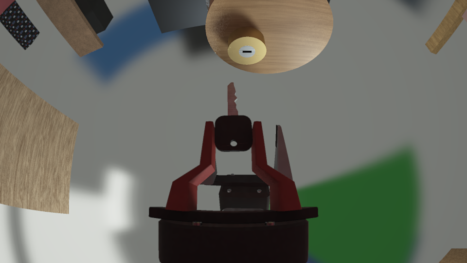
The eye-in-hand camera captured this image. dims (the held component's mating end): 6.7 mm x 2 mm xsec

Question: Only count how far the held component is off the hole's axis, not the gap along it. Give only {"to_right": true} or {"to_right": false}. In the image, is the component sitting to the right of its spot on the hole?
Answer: {"to_right": false}
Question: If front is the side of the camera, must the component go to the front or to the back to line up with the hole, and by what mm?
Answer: To the front, 4.8 mm.
